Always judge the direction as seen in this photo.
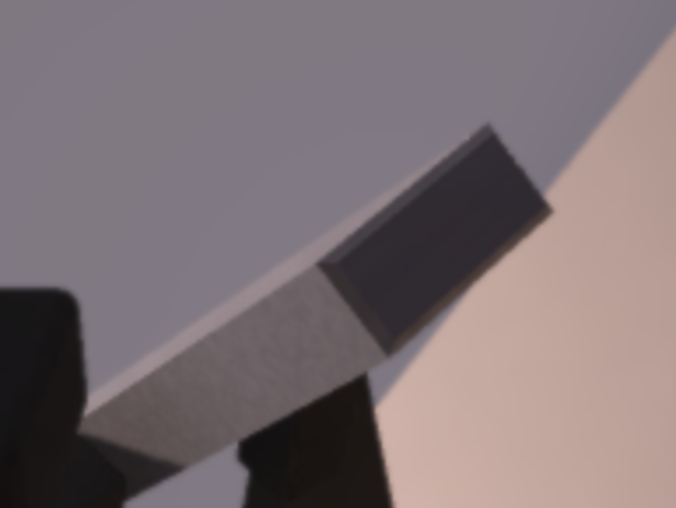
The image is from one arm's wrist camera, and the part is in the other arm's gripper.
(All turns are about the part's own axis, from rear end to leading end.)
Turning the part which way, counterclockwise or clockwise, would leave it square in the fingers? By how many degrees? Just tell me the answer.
Clockwise, 9 degrees
